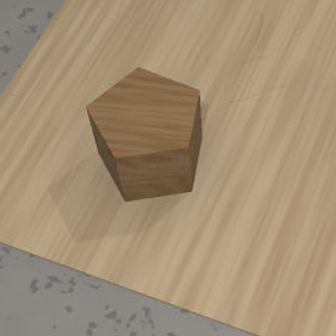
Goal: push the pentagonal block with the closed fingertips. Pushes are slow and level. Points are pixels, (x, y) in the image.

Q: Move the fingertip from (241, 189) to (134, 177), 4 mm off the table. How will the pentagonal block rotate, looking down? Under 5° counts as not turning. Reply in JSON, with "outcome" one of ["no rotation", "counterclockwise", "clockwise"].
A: {"outcome": "clockwise"}
